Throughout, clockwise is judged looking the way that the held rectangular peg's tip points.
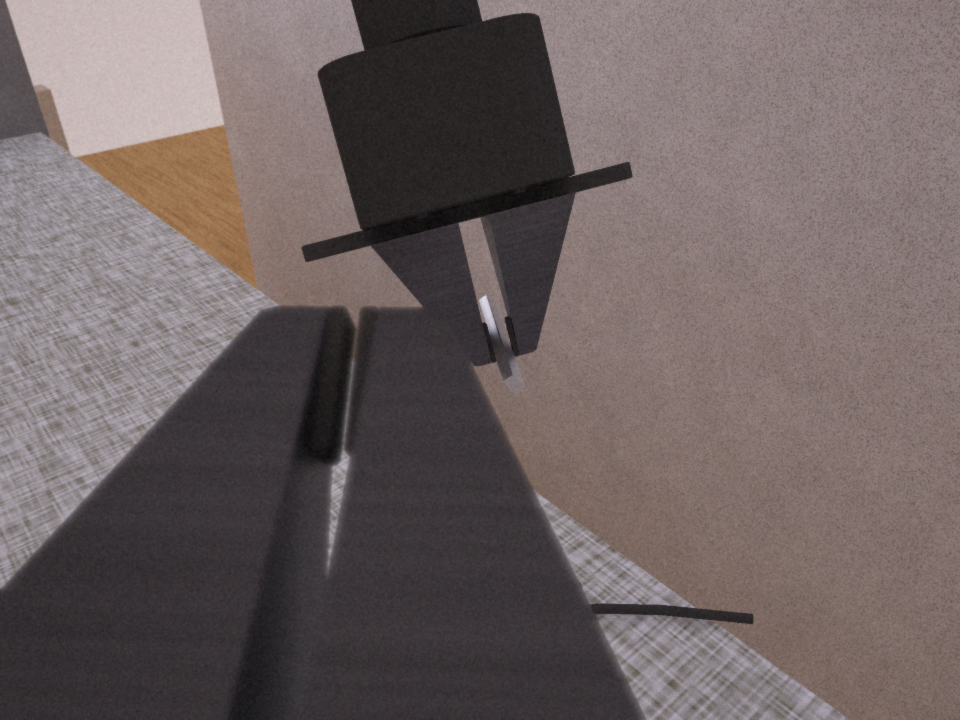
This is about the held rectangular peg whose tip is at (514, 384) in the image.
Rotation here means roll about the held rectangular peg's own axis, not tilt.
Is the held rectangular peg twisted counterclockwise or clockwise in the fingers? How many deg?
25 degrees clockwise
